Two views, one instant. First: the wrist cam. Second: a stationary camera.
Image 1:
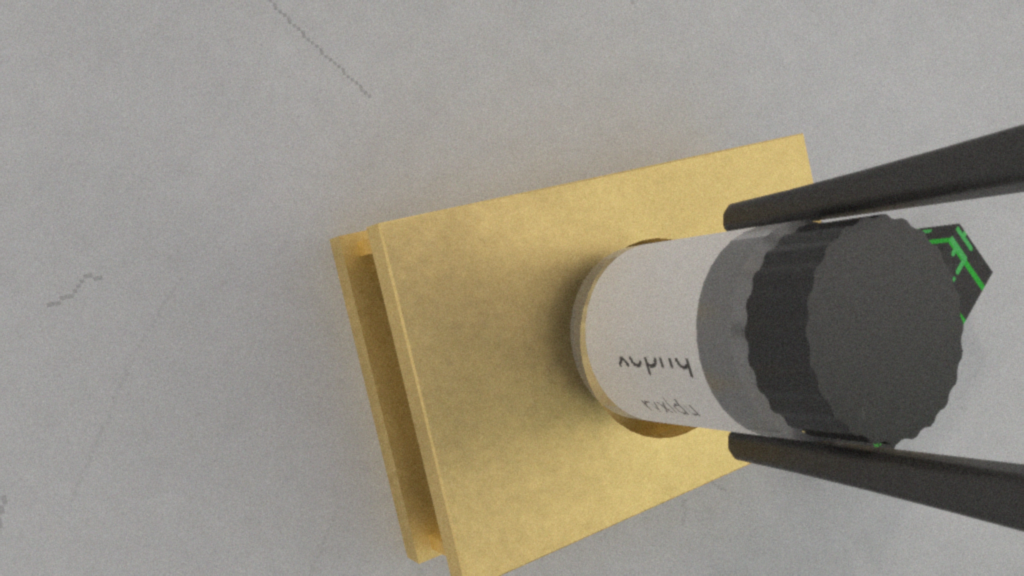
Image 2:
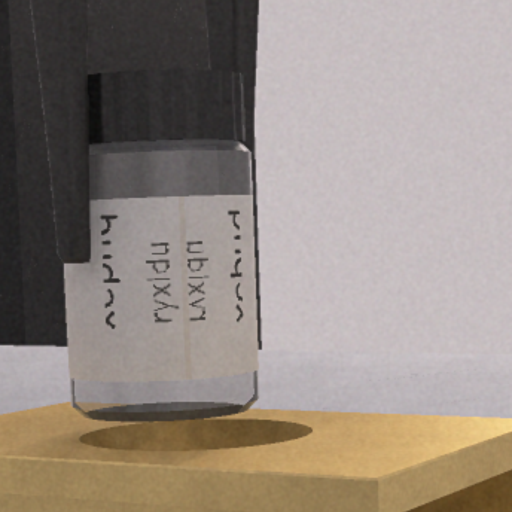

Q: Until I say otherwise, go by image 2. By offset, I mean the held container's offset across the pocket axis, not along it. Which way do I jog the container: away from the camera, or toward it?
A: toward

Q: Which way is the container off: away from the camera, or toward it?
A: away

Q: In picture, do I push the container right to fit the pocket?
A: Yes

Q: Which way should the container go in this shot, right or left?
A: It should go right.

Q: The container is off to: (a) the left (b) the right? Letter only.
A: a
